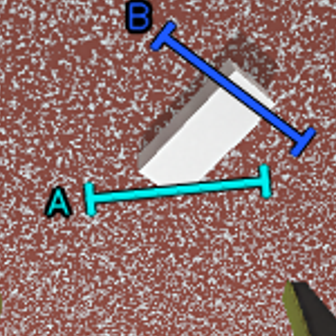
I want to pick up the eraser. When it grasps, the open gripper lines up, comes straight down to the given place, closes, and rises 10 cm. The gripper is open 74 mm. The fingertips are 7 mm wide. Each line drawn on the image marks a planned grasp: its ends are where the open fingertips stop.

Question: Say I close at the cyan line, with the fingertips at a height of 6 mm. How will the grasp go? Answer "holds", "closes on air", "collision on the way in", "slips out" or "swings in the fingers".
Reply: slips out
